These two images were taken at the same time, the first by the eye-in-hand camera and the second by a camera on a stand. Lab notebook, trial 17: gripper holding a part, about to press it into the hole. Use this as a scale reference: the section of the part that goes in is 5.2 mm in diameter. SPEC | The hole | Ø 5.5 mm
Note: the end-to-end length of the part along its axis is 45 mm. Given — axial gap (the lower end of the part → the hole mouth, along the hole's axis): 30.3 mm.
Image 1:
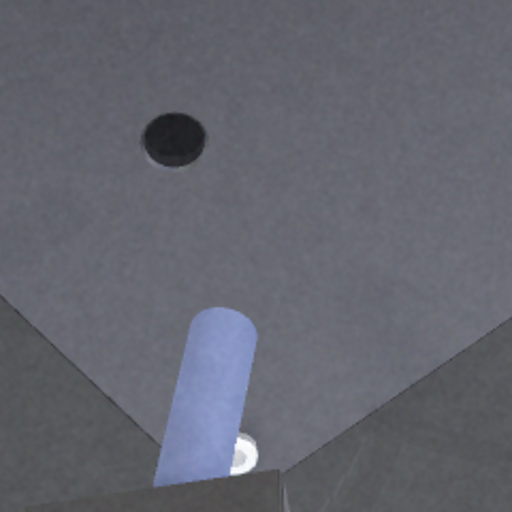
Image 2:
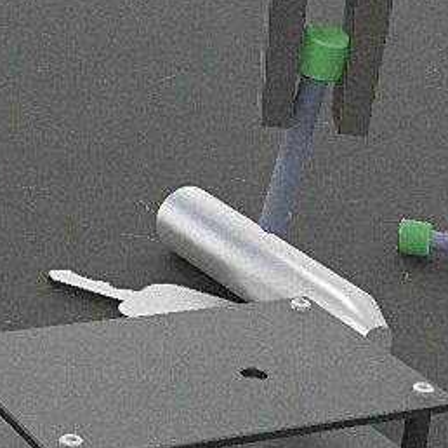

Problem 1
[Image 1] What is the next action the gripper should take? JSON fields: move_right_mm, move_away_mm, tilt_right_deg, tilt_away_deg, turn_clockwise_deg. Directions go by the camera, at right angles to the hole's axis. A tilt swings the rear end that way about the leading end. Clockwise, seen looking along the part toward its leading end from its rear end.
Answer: {"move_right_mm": -3.7, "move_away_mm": 0.8, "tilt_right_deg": 10, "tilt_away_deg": -8, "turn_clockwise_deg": 0}
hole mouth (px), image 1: [174, 142]
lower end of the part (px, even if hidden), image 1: [224, 329]
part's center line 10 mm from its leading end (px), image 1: [204, 422]
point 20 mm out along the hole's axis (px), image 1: [175, 265]
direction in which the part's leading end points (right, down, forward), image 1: [0.17, -0.54, 0.82]
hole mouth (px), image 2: [254, 373]
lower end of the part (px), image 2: [270, 228]
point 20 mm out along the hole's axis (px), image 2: [266, 282]
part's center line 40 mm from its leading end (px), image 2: [321, 55]
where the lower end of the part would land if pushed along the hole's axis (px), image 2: [252, 365]
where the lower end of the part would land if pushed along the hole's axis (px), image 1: [216, 133]
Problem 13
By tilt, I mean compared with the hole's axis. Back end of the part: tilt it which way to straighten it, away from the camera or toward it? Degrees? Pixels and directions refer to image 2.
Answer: Away from the camera, 11°
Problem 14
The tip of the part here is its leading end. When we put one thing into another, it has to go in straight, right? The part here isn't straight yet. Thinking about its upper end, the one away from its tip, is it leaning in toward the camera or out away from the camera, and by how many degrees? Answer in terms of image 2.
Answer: In toward the camera, 11 degrees.
